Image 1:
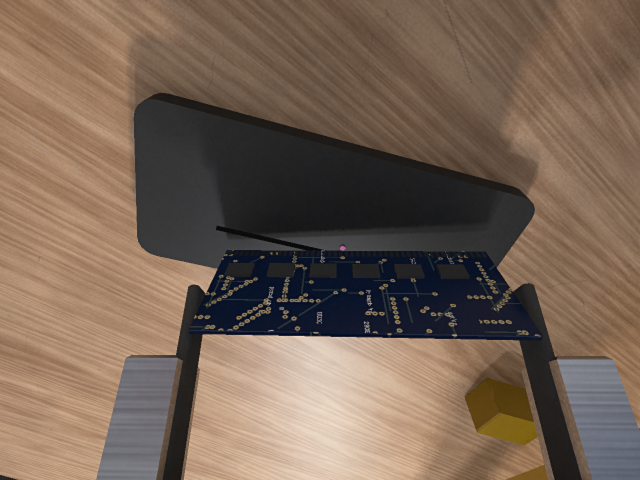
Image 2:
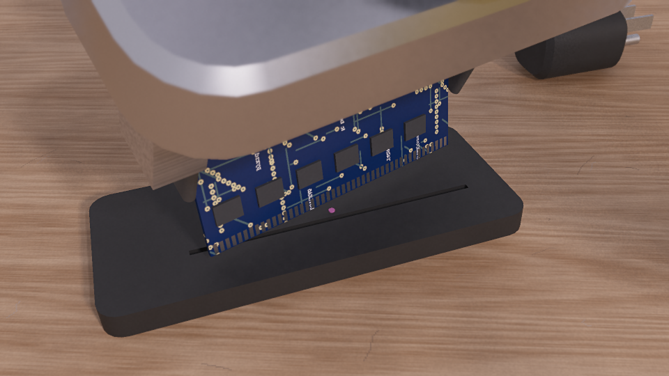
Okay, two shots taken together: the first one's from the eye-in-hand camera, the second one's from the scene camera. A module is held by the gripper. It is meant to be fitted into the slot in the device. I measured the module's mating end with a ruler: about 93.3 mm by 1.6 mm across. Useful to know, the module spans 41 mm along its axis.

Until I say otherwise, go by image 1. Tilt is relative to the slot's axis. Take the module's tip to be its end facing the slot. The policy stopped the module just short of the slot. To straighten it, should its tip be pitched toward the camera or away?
Its tip should be pitched toward the camera.

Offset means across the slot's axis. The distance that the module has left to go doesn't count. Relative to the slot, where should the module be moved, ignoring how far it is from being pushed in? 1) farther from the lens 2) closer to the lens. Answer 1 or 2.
1

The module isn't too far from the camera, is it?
No, it isn't.

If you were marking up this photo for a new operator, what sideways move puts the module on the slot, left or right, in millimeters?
Left, 5.3 mm

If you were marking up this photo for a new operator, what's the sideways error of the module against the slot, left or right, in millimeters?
Right, 5.3 mm

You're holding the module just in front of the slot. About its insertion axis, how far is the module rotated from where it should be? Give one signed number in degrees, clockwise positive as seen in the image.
-16°
